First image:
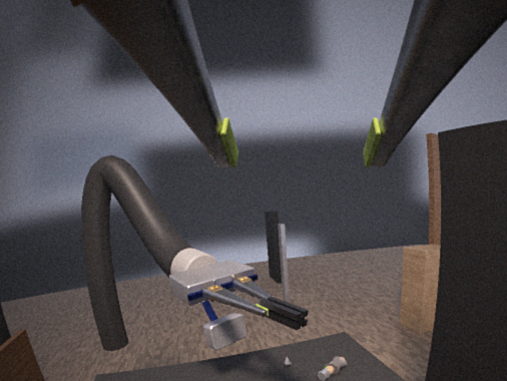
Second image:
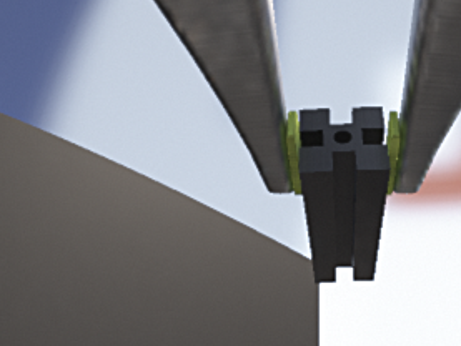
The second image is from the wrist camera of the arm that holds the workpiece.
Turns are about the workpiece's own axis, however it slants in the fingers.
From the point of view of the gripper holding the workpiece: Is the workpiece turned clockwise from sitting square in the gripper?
no
